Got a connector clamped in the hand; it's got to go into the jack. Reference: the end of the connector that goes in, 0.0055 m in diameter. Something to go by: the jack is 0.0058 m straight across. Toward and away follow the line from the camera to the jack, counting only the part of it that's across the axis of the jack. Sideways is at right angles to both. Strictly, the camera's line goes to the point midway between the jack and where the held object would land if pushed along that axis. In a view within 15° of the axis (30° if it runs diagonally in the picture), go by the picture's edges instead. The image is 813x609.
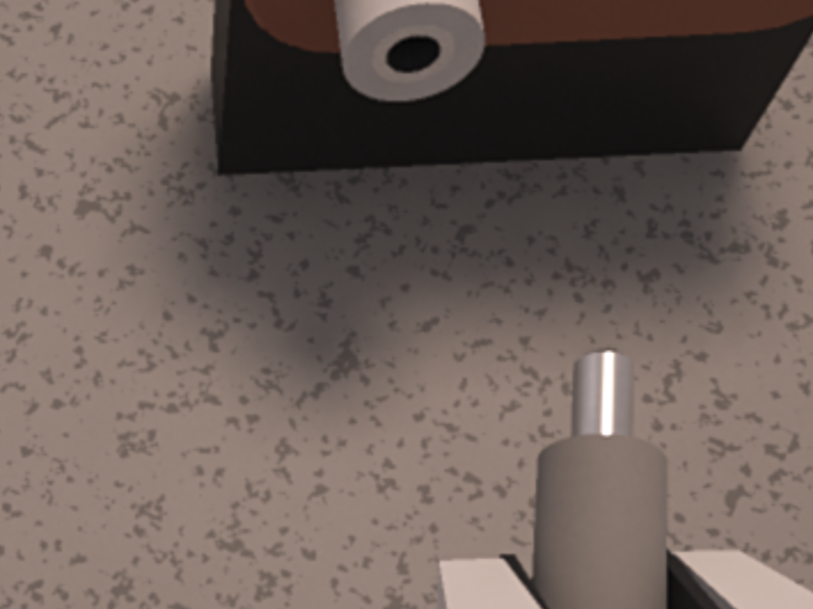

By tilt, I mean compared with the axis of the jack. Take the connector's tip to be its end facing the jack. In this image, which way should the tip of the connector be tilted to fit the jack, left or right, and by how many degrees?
Left, 10 degrees

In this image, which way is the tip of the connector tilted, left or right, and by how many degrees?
Right, 10 degrees

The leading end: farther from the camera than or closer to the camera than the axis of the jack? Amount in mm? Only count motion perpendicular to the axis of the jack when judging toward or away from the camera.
6 mm farther

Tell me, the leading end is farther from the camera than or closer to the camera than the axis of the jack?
Farther

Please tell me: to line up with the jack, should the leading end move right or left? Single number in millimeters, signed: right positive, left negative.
-13

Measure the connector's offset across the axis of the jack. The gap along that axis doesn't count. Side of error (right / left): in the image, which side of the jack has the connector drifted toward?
Right
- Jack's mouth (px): (413, 54)
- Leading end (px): (603, 359)
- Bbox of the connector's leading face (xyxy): [582, 349, 625, 369]
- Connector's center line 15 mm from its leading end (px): (600, 500)
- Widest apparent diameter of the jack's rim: 57 px
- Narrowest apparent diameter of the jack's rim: 36 px
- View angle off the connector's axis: 59 degrees
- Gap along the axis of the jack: 37 mm
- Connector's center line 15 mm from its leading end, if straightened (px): (632, 502)
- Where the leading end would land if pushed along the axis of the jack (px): (543, 59)
